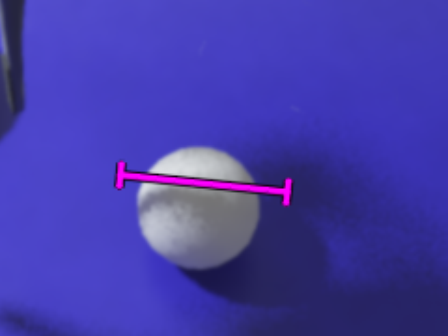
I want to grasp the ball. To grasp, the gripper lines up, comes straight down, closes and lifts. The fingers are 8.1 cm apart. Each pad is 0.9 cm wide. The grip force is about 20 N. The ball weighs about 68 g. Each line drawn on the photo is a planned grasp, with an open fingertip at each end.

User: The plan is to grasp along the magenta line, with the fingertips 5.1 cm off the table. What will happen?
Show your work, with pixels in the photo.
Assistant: Open fingertips: (120, 175) and (287, 192)
Way in: clear.
The fingers overlap it by 0.9 cm from their tips.
They meet a corner or a slope.
That's too steep for friction to hold.
Answer: It slips out of the fingers as they lift.
